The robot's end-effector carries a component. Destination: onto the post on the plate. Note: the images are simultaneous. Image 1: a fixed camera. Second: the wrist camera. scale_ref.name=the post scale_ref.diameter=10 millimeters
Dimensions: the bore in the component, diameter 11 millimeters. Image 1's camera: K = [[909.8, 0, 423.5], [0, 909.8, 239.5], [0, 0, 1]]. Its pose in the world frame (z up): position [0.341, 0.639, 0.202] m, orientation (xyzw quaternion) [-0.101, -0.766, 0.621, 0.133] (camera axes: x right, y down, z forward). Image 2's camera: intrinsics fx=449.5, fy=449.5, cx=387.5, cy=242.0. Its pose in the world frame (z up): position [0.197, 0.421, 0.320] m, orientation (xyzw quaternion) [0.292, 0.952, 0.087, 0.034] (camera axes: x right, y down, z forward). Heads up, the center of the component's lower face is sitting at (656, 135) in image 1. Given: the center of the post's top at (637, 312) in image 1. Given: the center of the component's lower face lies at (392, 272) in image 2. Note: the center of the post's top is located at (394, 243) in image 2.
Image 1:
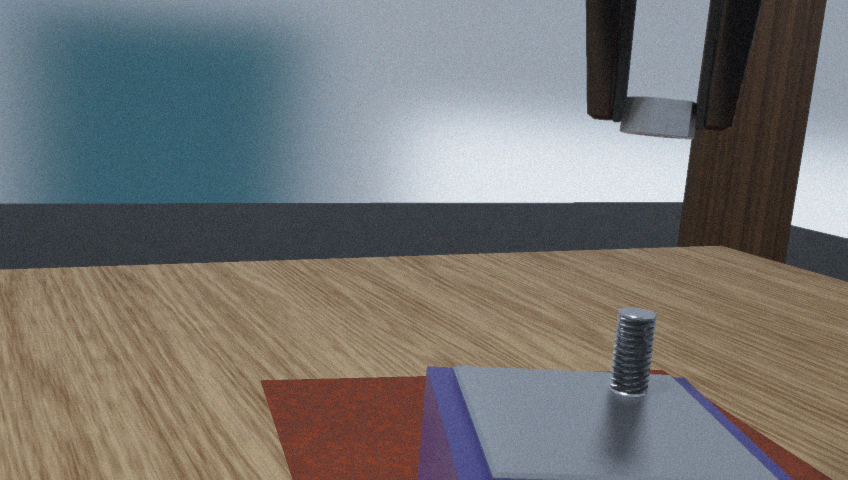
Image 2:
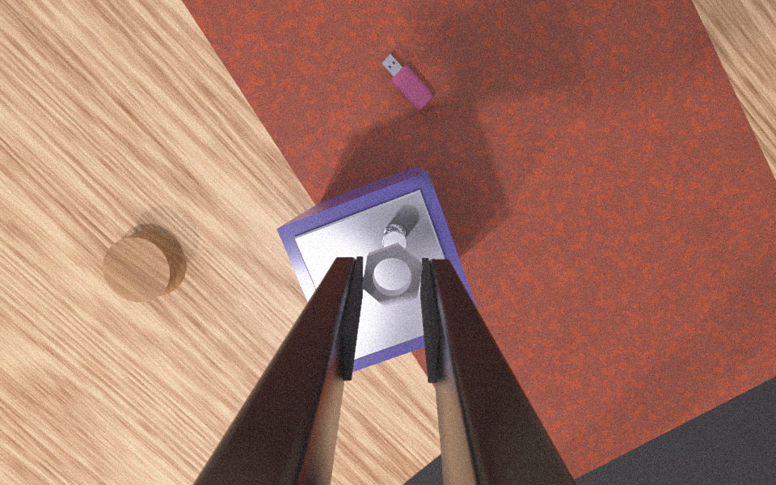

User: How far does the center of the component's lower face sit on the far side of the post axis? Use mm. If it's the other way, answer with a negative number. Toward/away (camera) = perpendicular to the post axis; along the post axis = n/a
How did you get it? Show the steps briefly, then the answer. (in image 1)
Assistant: Leading end at (656, 135), post at (637, 312)
Gap along the axis ≈ 44.1 mm
Pushed straight on, it lands at (634, 312)
Its miss has a component of 0.5 px towards the camera
Scale that way ≈ 0.98 px/mm
Offset = 0.5 / 0.98 = 0.5 mm
Final answer: -0.5

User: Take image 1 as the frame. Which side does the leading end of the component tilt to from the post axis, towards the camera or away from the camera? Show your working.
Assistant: If it were straight, the component would be seen about 87° from end-on
It's seen about 92° from end-on
Its tail end leans 92 - 87 = 5° away from the camera, so its leading end points towards the camera
Final answer: towards
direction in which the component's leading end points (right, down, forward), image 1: [-0.10, 0.99, 0.10]
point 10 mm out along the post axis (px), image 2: (394, 248)
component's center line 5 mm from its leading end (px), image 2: (392, 275)
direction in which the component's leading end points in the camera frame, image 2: [0.01, -0.09, 1.00]
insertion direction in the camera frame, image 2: [0.01, -0.19, 0.98]
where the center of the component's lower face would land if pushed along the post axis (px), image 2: (392, 244)

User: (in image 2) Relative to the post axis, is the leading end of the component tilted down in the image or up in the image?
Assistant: down

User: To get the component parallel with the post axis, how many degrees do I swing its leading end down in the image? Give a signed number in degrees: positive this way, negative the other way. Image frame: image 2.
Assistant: -5

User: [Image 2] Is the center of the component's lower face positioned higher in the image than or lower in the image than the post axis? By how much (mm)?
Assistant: lower, 0.6 mm
